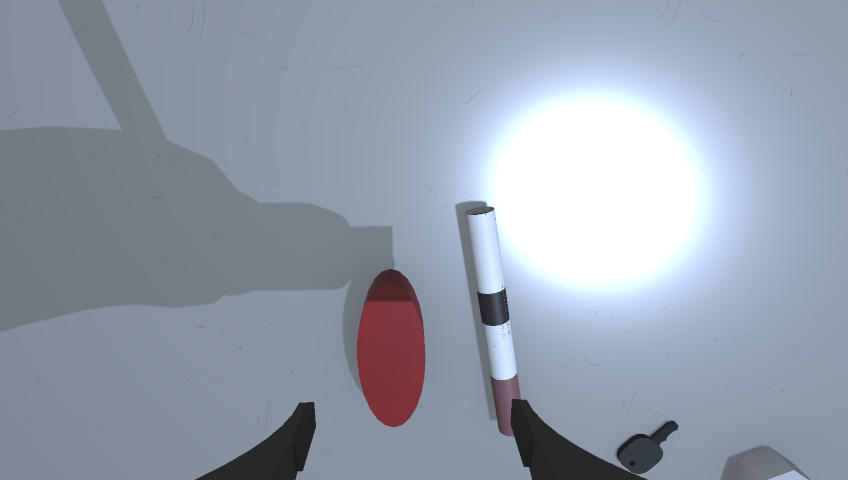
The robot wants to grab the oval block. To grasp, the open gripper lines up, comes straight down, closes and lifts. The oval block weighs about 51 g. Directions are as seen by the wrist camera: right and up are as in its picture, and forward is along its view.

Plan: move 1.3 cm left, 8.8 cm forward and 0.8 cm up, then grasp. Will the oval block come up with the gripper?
Yes

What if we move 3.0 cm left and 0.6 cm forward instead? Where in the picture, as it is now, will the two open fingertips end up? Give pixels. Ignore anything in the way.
(237, 407) and (426, 405)

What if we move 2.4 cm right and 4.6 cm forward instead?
(392, 375) and (543, 373)

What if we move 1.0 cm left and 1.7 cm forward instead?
(300, 397) and (477, 394)

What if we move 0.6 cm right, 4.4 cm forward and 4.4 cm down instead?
(351, 473) and (505, 470)

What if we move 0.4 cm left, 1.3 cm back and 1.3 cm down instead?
(292, 467) and (504, 463)

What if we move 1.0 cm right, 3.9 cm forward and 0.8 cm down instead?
(359, 398) and (516, 396)

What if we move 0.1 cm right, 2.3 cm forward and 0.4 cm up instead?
(331, 382) and (502, 379)

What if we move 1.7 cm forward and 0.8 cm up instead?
(325, 377) and (502, 375)
